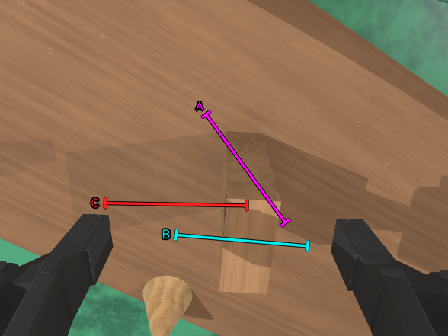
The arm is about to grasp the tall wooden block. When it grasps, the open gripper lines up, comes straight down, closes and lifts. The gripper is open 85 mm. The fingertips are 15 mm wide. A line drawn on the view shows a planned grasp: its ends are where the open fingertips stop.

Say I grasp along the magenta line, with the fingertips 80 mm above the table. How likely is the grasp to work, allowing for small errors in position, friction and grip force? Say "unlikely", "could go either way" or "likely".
unlikely
